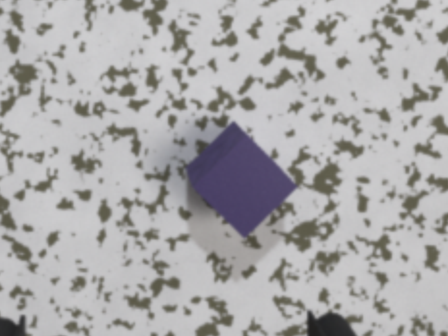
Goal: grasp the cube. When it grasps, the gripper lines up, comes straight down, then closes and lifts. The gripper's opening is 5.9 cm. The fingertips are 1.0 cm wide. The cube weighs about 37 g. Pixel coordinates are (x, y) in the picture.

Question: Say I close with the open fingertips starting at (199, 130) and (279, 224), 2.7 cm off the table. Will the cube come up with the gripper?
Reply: Yes
